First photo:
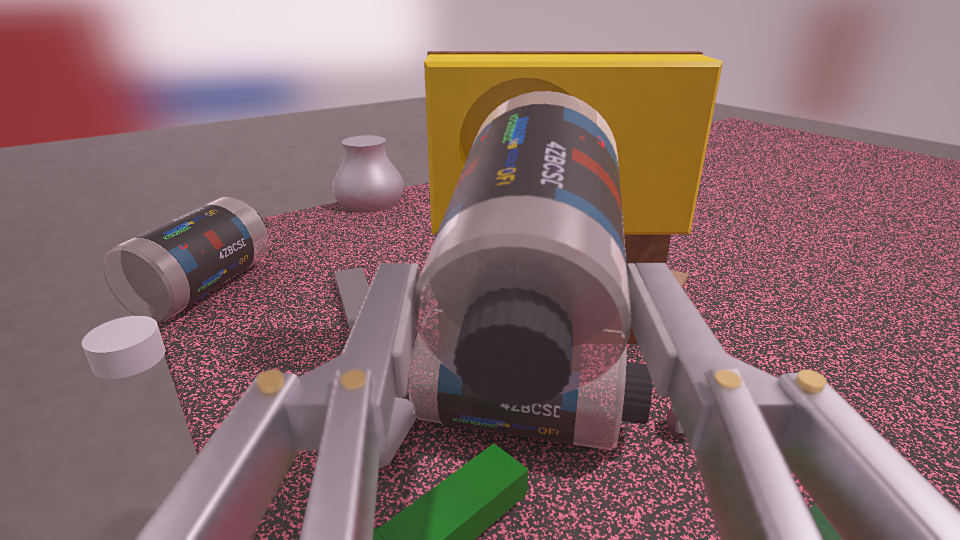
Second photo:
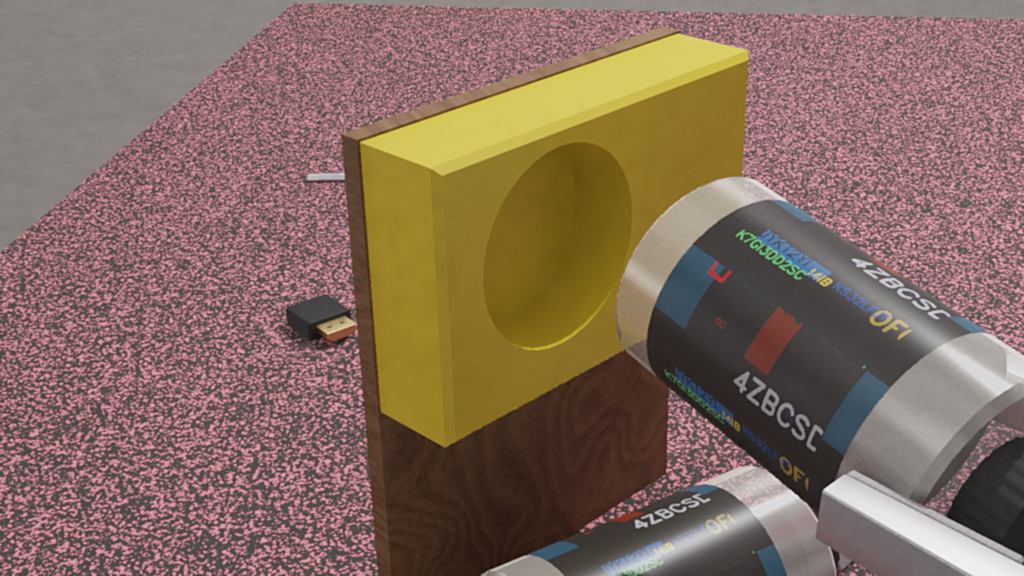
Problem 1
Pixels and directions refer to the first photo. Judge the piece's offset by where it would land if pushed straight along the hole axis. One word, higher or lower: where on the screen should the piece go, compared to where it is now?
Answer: lower
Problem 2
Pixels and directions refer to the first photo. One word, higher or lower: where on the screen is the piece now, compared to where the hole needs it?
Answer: higher
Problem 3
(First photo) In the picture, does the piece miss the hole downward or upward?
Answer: It misses upward in the picture.
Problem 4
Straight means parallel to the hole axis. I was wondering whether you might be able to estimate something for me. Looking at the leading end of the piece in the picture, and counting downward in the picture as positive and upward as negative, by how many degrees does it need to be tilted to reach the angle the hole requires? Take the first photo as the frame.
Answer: +10°
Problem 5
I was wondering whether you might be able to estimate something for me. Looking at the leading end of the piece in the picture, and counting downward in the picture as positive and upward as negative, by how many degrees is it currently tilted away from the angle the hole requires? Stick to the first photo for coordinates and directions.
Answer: -10°
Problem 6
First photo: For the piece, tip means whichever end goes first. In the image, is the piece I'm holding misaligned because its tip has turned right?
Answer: Yes
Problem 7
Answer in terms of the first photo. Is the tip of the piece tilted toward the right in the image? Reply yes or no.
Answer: yes
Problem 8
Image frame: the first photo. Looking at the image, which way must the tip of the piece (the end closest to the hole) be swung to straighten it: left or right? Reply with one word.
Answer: left
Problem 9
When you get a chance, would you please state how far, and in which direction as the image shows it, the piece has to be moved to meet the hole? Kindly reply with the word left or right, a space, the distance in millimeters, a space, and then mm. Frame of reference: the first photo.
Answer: left 4 mm
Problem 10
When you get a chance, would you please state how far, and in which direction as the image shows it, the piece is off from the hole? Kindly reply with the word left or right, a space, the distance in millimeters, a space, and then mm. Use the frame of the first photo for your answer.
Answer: right 4 mm
